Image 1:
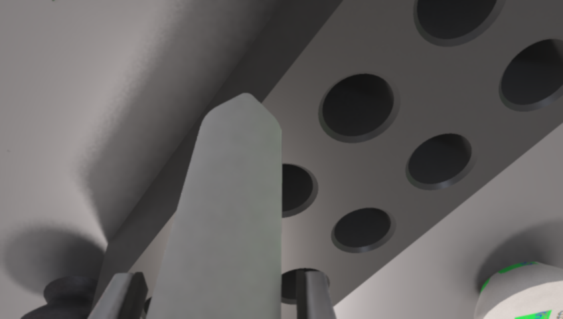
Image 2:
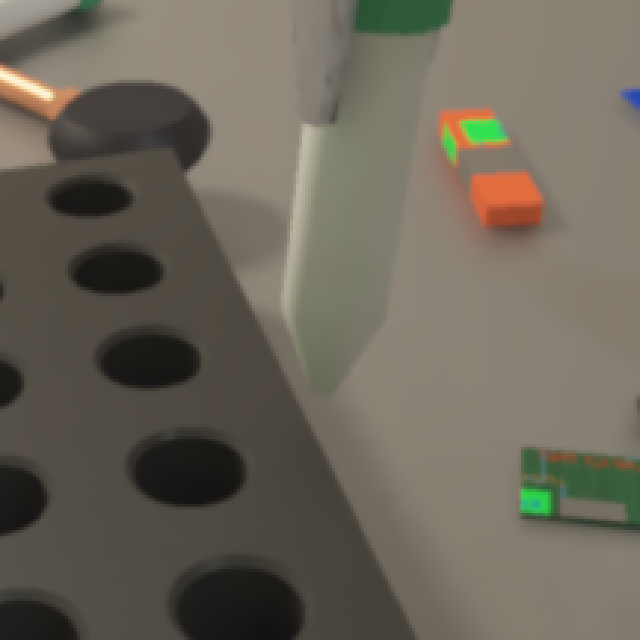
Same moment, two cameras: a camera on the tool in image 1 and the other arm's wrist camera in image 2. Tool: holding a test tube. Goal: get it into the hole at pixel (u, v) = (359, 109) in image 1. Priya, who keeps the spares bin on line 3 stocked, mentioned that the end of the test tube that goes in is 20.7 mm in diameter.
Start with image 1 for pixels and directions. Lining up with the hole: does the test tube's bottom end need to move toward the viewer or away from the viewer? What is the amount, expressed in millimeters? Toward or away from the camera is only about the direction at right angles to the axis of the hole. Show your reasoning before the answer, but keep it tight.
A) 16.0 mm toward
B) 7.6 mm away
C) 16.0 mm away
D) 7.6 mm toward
Image 1: tip at [246, 101], hole at [359, 109]
Image 2: tip at [322, 388], hole at [190, 465]
Let g be the gap along the axis, d the offset away from image 1's camera, and s the offset to the right in image 1
s ≈ -31.2 mm
In image 1 it looks -16.2 mm out along the axis: 0.59 g + 0.8 d + 0.16 s = -16.2
In image 2 it looks 27.8 mm across the axis (right is positive): -0.9 d - 0.43 s = 27.8
Solving: g = 2.7 mm, d = -16.0 mm
So: C
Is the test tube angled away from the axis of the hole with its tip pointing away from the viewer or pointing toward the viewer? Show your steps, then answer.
Tip at [246, 101]
50 mm back along its center line: [228, 227]
If it were straight, that would be at [259, 231]
The difference has a component of 11.3 px toward the viewer
At about 3.66 px/mm, that's 11.3 / 3.66 = 3.1 mm
Its back end leans asin(3.1 / 50) = 4° that way, so its tip points away from the viewer
So: Away
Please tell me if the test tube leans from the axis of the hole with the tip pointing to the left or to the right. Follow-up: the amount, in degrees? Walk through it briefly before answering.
Tip at [246, 101]
50 mm back along its center line: [228, 227]
If it were straight, that would be at [259, 231]
The difference has a component of 26.9 px to the left
At about 5.05 px/mm, that's 26.9 / 5.05 = 5.3 mm
Its back end leans asin(5.3 / 50) = 6° that way, so its tip points to the right
So: 6 degrees right
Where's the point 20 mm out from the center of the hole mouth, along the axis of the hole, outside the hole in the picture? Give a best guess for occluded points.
[378, 148]
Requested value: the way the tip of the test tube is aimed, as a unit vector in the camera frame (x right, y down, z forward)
[0.01, -0.60, 0.80]
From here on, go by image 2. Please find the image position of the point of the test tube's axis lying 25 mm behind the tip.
[338, 281]
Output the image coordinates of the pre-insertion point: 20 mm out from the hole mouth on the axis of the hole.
[187, 382]
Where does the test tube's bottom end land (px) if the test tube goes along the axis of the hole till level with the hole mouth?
[322, 398]
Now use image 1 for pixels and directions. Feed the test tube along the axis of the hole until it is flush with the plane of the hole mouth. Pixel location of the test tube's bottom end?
[245, 96]
